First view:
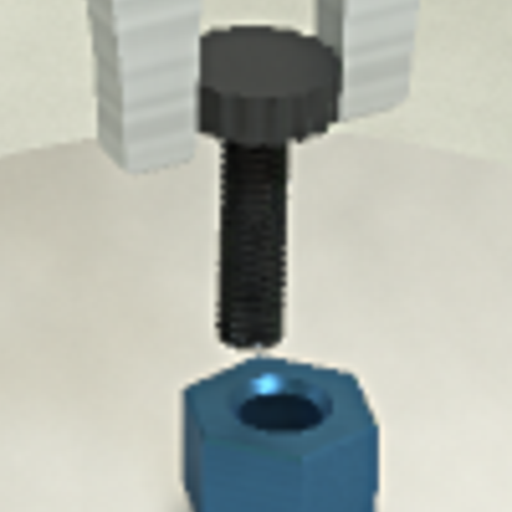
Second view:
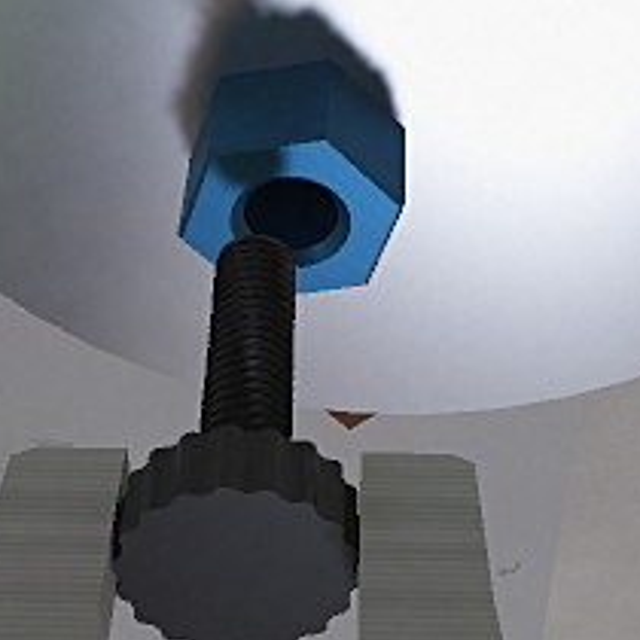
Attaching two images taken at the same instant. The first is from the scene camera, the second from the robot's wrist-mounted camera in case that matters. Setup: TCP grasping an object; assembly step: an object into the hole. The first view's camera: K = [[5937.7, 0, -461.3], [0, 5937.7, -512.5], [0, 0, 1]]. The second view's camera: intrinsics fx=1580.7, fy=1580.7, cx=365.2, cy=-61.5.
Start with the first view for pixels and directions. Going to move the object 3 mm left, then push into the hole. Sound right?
Not yet. That move goes the wrong way. Tilt the object's back end 2.4° to the near side, pivoting on its leading end. Shift the object 3 mm right. Then push it straight in.
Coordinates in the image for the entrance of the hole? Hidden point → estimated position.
(280, 404)
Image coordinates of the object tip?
(249, 336)
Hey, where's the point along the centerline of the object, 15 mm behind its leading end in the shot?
(254, 181)
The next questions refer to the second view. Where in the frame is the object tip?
(256, 263)
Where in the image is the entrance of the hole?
(290, 222)
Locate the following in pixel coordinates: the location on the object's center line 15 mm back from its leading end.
(246, 422)
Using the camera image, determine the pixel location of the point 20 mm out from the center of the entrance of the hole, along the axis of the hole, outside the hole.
(274, 429)
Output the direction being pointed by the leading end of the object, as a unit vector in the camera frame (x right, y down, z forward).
[-0.02, -0.50, 0.87]
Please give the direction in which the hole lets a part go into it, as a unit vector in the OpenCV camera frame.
[0.01, -0.52, 0.85]
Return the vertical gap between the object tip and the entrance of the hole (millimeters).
6
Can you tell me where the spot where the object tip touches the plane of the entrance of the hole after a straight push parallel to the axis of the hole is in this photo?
(262, 204)
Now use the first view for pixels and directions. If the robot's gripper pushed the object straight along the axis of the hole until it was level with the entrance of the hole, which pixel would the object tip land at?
(248, 400)
